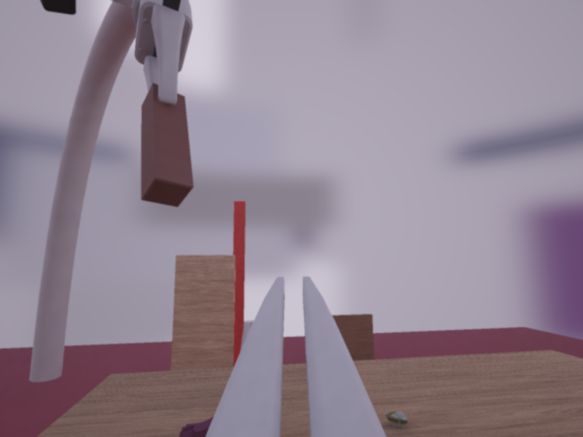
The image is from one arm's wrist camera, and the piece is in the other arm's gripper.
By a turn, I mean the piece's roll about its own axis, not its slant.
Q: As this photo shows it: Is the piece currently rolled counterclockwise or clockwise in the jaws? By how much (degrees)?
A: Clockwise, 11 degrees
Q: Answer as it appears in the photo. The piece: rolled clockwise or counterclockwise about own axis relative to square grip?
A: Clockwise
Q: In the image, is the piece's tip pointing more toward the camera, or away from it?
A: Toward
